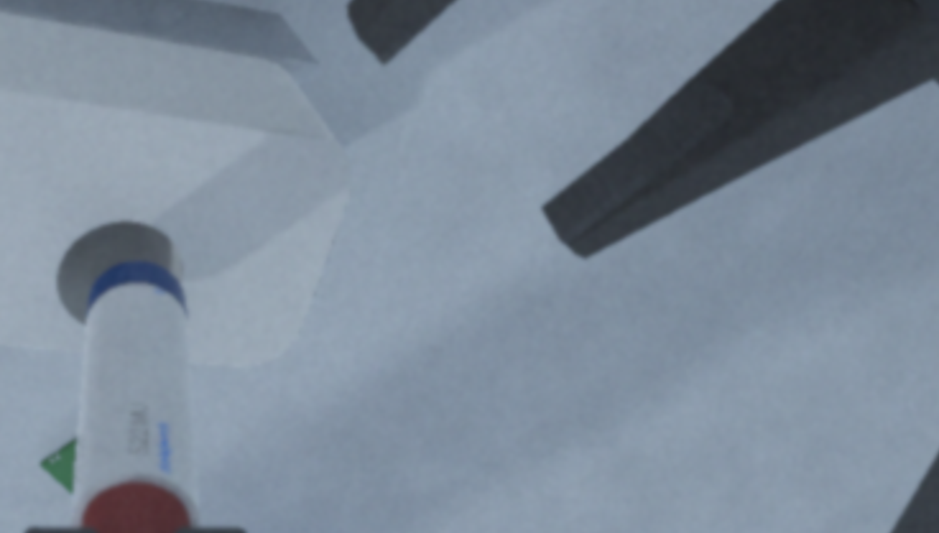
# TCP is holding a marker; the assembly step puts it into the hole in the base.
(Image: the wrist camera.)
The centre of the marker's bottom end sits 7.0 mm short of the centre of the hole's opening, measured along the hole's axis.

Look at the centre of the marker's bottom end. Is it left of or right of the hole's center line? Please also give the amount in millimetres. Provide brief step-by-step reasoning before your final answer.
Leading end at (137, 302), hole at (120, 278)
Gap along the axis ≈ 7.0 mm
Pushed straight in, it lands at (130, 282)
Its miss has a component of 8.7 px right
Scale that way ≈ 5.3 px/mm
Offset = 8.7 / 5.3 = 1.6 mm
=> right, 1.6 mm
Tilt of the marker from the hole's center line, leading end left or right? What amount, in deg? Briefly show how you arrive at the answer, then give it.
Leading end at (137, 302)
50 mm back along its center line: (136, 464)
If it were straight, that would be at (195, 476)
The difference has a component of 52.0 px left
At about 6.61 px/mm, that's 52.0 / 6.61 = 7.9 mm
Its back end leans asin(7.9 / 50) = 9° that way, so its leading end points right
=> right, 9°
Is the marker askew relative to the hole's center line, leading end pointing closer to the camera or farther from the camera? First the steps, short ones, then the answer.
Leading end at (137, 302)
50 mm back along its center line: (136, 464)
If it were straight, that would be at (195, 476)
The difference has a component of 26.1 px closer to the camera
At about 4.92 px/mm, that's 26.1 / 4.92 = 5.3 mm
Its back end leans asin(5.3 / 50) = 6° that way, so its leading end points farther from the camera
=> farther
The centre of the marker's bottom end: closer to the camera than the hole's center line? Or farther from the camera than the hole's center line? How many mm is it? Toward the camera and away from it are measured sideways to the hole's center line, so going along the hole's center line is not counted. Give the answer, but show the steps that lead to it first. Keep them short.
Leading end at (137, 302), hole at (120, 278)
Gap along the axis ≈ 7.0 mm
Pushed straight in, it lands at (130, 282)
Its miss has a component of 7.4 px farther from the camera
Scale that way ≈ 4.48 px/mm
Offset = 7.4 / 4.48 = 1.7 mm
=> farther, 1.7 mm
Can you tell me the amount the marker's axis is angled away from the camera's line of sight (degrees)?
29°
